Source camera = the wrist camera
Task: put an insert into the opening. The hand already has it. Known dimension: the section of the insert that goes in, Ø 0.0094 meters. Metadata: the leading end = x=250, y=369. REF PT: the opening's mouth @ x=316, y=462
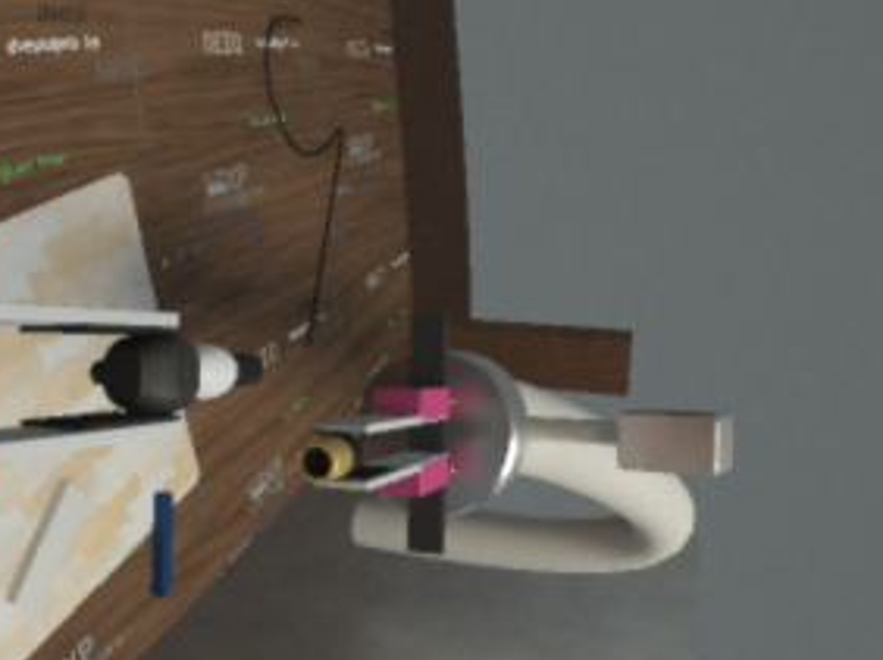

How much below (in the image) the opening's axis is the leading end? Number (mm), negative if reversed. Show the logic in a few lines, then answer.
Leading end at x=250, y=369, opening at x=316, y=462
Gap along the axis ≈ 33.5 mm
Pushed straight in, it lands at x=304, y=366
Its miss has a component of 96.7 px toward the top of the picture
Scale that way ≈ 3.01 px/mm
Offset = 96.7 / 3.01 = 32.1 mm
=> -32.1
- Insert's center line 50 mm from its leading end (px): x=136, y=373
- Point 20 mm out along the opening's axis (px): x=287, y=471
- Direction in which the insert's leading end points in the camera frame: [0.46, 0.00, 0.89]
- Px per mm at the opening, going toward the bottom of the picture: 3.0
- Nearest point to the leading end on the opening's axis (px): x=264, y=478
